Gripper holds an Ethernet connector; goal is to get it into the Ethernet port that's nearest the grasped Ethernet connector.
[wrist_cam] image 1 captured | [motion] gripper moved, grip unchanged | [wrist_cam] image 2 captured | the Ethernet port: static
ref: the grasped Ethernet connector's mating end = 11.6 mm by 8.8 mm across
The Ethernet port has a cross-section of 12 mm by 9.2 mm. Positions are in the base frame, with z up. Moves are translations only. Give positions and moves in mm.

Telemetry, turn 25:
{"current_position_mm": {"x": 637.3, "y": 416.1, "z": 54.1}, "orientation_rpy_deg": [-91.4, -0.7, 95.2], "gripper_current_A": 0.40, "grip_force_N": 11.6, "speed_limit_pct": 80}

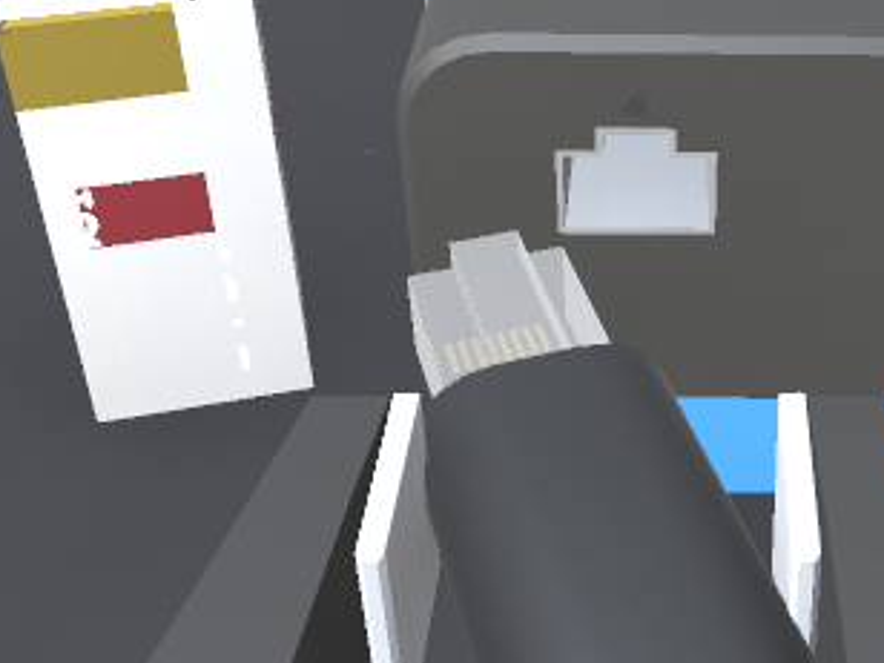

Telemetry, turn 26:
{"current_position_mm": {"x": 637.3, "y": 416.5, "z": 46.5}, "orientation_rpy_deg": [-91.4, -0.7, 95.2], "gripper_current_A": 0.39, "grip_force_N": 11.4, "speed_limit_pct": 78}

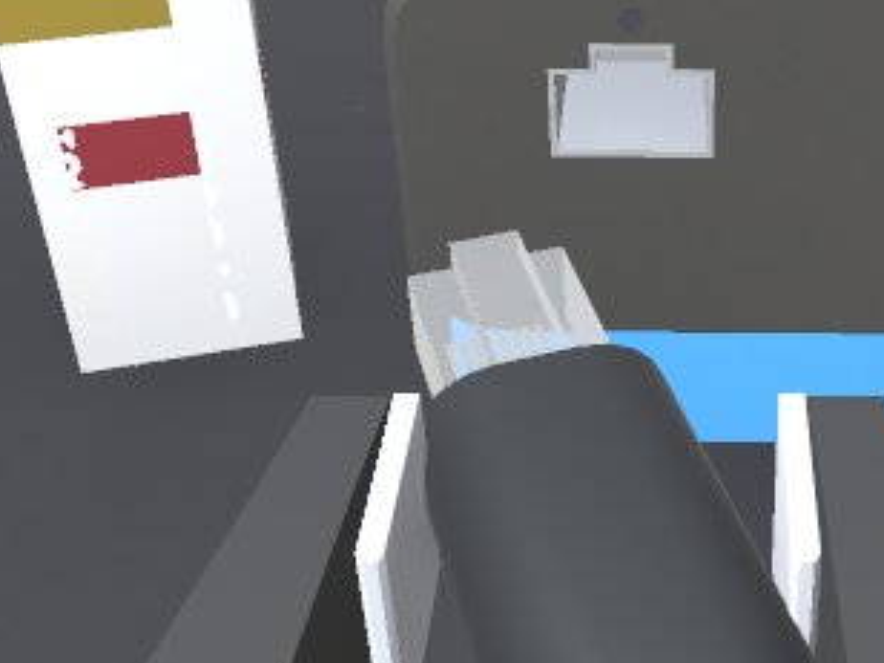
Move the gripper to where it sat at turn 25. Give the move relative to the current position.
{"x": 0.0, "y": -0.4, "z": 7.6}

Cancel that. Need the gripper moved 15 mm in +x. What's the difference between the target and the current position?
{"x": 15.0, "y": 0.0, "z": 0.0}
